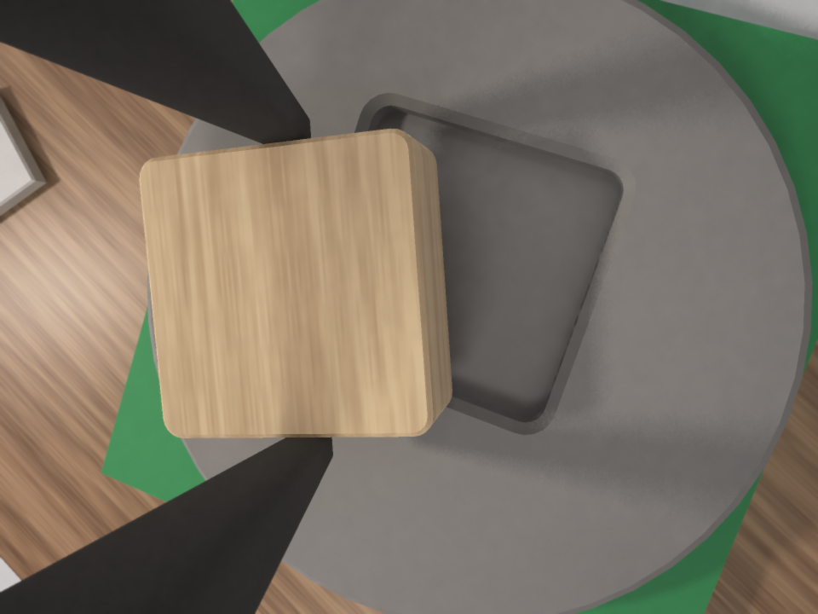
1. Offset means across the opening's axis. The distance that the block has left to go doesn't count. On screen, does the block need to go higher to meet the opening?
Yes
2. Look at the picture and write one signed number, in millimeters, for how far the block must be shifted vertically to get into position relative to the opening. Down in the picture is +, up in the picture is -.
-4.8 mm
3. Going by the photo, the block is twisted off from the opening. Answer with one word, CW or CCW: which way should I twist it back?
CW
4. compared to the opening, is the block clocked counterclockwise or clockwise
counterclockwise
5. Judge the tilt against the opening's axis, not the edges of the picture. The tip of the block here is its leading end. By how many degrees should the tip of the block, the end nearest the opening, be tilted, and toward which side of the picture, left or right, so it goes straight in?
2° to the left
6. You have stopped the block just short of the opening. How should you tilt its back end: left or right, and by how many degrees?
Right, 2°
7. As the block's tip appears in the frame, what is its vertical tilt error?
Tip tilted up
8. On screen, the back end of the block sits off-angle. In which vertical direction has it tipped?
Down
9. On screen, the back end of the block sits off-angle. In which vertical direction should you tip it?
Up
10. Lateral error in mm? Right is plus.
-27.1 mm
